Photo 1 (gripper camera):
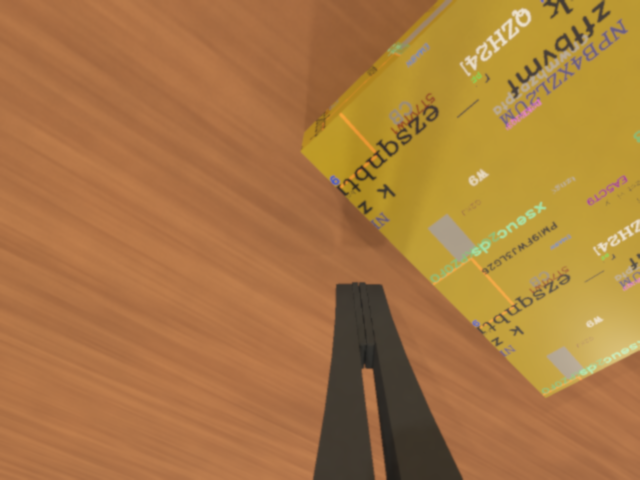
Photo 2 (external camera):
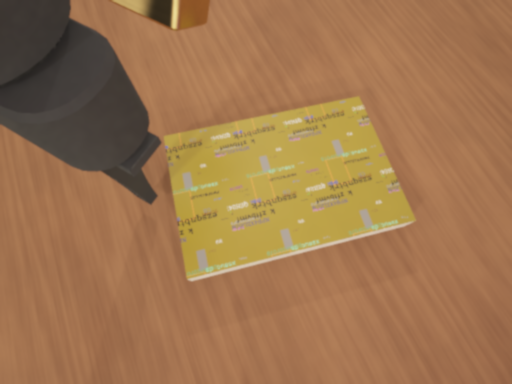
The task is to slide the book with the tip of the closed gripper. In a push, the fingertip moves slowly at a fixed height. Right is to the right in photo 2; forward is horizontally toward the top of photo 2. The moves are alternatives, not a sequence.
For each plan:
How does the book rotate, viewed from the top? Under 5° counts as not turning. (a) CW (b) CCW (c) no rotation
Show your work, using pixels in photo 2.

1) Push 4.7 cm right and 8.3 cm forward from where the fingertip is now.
Center of mass: [282, 180]
Path: [148, 196] to [210, 114]
Looking along the push, its line passes 9.1 cm left of the center of mass.
Pushing on the left turns it clockwise.
Answer: a

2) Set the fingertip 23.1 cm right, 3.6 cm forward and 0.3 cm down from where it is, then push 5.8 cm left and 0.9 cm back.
Center of mass: [282, 180]
Path: [411, 162] to [348, 171]
Looking along the push, its line passes 0.1 cm right of the center of mass.
That leaves almost no lever to turn it.
Answer: c

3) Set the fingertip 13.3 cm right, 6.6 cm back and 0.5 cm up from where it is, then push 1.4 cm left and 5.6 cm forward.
Center of mass: [282, 180]
Path: [313, 278] to [290, 206]
Looking along the push, its line passes 0.1 cm left of the center of mass.
That leaves almost no lever to turn it.
Answer: c

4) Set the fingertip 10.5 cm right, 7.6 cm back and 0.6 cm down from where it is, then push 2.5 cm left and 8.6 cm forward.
Center of mass: [282, 180]
Path: [275, 293] to [243, 188]
Looking along the push, its line passes 3.3 cm left of the center of mass.
Pushing on the left turns it clockwise.
Answer: a

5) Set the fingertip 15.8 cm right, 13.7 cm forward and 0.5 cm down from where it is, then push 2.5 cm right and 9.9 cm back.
Center of mass: [282, 180]
Path: [321, 73] to [357, 160]
Looking along the push, its line passes 7.3 cm left of the center of mass.
Pushing on the left turns it clockwise.
Answer: a

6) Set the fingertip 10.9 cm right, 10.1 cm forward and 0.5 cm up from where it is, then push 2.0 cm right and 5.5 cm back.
Center of mass: [282, 180]
Path: [276, 95] to [300, 146]
Looking along the push, its line passes 2.6 cm left of the center of mass.
Pushing on the left turns it clockwise.
Answer: a

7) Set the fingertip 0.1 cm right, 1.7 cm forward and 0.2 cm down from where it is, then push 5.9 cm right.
Center of mass: [282, 180]
Path: [153, 178] to [221, 179]
Looking along the push, its line passes 0.1 cm left of the center of mass.
That leaves almost no lever to turn it.
Answer: c

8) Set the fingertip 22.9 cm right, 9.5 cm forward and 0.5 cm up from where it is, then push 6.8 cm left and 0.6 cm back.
Center of mass: [282, 180]
Path: [402, 101] to [331, 106]
Looking along the push, its line passes 6.9 cm right of the center of mass.
Pushing on the right turns it counterclockwise.
Answer: b
